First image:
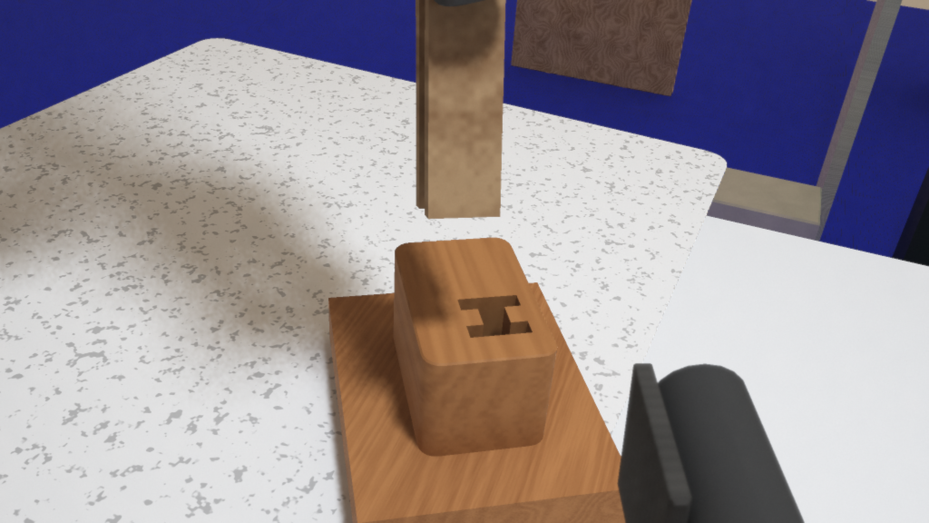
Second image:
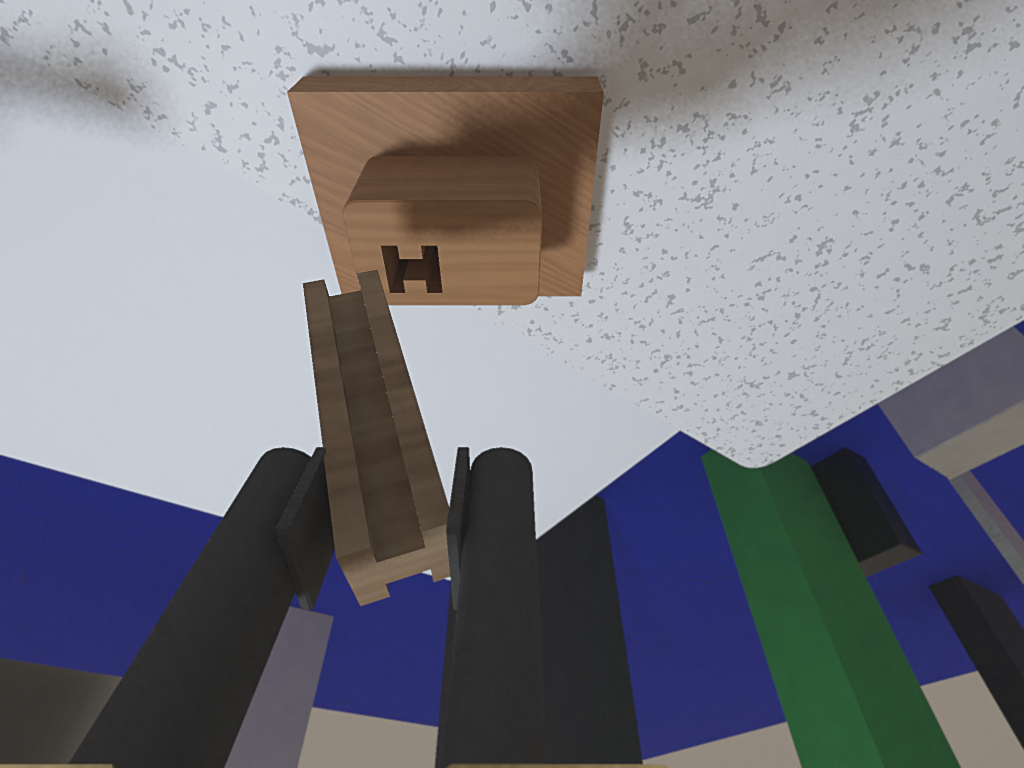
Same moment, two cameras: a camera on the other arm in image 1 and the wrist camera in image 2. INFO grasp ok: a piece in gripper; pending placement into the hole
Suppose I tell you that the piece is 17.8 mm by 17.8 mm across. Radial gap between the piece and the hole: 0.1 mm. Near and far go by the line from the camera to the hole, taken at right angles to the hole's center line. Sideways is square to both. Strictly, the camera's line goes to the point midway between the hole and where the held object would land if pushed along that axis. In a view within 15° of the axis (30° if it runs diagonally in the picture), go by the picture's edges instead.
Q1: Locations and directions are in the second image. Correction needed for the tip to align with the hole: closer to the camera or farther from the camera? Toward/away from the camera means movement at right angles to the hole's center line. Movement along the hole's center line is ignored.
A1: Farther
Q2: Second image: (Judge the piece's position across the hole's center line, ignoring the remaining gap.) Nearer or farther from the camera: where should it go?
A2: farther
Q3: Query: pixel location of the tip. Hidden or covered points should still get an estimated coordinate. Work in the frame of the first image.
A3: [456, 210]
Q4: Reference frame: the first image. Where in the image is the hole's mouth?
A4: [494, 315]
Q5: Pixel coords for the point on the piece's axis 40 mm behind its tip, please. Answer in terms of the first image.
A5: [458, 46]
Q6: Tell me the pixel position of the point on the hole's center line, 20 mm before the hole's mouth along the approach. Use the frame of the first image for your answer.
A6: [499, 257]
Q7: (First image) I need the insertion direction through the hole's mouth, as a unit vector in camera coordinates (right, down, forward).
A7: [-0.06, 0.83, 0.55]
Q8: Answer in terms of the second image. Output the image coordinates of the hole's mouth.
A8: [412, 269]
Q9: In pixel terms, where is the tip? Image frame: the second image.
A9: [348, 305]
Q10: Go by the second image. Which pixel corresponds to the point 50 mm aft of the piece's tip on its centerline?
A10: [381, 456]
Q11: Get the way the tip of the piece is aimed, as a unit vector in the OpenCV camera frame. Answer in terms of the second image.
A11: [-0.33, -0.68, 0.66]
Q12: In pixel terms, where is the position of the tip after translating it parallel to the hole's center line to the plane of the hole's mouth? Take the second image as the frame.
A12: [378, 227]
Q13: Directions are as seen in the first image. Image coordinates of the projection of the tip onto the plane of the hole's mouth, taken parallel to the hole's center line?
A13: [448, 338]
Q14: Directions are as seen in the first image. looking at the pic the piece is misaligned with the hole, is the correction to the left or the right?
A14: to the right
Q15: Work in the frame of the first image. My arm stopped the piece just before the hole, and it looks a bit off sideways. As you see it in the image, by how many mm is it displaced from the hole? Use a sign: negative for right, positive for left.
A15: +12.3 mm
